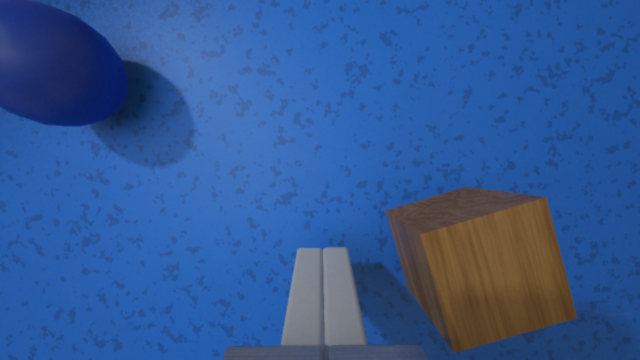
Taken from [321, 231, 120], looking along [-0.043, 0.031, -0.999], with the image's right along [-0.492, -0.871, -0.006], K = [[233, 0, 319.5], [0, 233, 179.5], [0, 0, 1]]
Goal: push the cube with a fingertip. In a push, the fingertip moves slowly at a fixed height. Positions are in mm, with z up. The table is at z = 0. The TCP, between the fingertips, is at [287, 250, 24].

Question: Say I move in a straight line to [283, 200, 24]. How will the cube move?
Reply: It slides, and turns clockwise by about 35° (seen from above).

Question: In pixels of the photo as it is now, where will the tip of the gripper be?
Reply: [433, 210]
